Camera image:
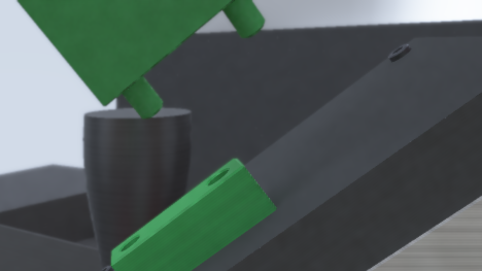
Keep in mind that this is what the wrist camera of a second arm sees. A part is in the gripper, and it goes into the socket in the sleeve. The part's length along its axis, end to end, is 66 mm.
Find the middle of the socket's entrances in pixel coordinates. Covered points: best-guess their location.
(172, 210)
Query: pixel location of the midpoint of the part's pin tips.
(203, 72)
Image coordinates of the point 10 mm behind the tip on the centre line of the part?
(168, 26)
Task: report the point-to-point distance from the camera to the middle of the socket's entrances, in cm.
13.8 cm
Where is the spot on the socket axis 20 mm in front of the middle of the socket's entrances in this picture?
(106, 129)
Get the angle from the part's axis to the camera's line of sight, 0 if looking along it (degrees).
72.3 degrees
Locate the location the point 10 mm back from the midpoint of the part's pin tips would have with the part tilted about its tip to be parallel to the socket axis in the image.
(166, 25)
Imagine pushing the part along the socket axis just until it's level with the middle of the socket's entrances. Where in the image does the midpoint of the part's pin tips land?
(264, 152)
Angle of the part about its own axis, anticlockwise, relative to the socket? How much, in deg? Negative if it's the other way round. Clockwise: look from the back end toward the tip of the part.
-0.6
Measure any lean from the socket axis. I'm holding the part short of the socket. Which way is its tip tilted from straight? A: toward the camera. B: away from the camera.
B
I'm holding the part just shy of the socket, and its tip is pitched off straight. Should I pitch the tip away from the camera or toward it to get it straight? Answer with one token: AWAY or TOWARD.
TOWARD
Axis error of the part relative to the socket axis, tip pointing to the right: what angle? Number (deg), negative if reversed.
-0.1
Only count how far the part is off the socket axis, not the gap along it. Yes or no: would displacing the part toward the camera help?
No
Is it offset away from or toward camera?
Toward
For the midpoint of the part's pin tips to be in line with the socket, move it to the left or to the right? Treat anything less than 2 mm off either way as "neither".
left
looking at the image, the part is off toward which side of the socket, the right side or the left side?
the right side
